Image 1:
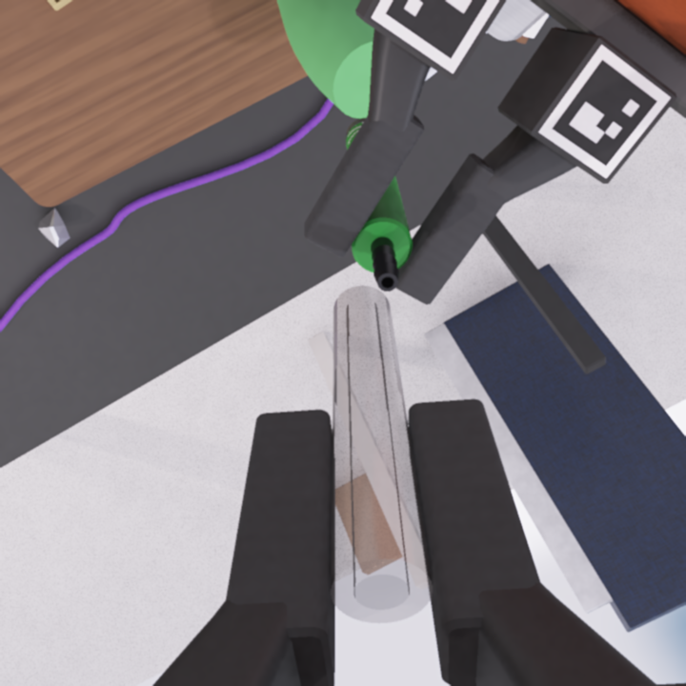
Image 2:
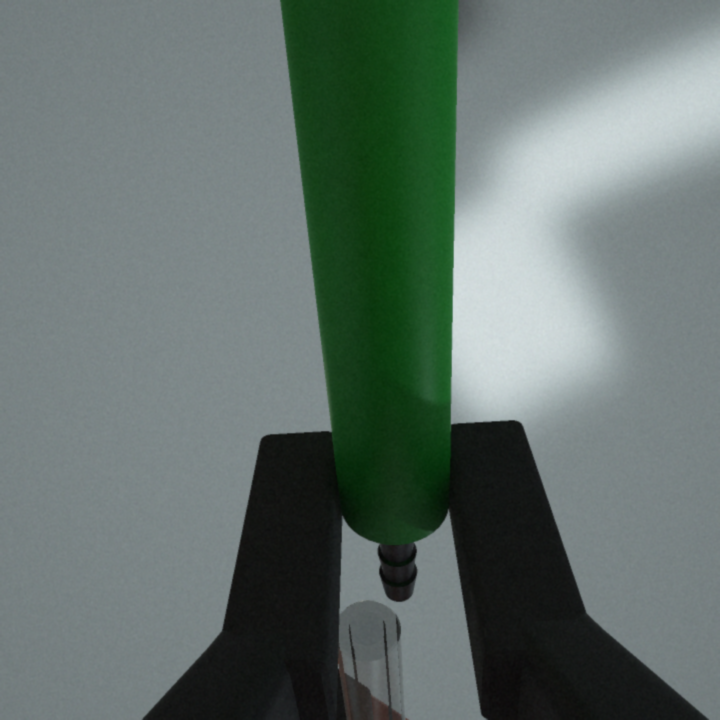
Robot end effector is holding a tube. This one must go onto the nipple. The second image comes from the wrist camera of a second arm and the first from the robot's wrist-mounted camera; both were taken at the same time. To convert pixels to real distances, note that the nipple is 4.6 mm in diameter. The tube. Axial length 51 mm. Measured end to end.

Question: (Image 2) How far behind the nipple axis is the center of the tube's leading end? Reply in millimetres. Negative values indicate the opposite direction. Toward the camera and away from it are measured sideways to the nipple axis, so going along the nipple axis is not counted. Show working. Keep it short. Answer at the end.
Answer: Image 2: leading end at [367, 628], nipple at [399, 589]
Image 1: leading end at [361, 310], nipple at [387, 282]
Let g be the gap along the axis, d the offset away from image 2's camera, and s the offset to the right in image 2
s ≈ -4.4 mm
In image 2 it looks 4.8 mm out along the axis: 0.58 g - 0.81 d - 0.04 s = 4.8
In image 1 it looks 3.6 mm out along the axis: 0.46 g + 0.65 d + 0.61 s = 3.6
Solving: g = 10.8 mm, d = 2.0 mm
Answer: 2.0
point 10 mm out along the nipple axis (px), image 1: [392, 311]
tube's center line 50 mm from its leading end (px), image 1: [381, 584]
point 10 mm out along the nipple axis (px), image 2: [401, 636]
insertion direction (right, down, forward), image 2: [-0.07, -0.82, -0.57]
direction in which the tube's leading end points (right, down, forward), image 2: [-0.07, -0.82, -0.57]
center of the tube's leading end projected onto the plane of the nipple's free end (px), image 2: [362, 577]
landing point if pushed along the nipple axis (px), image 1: [359, 279]
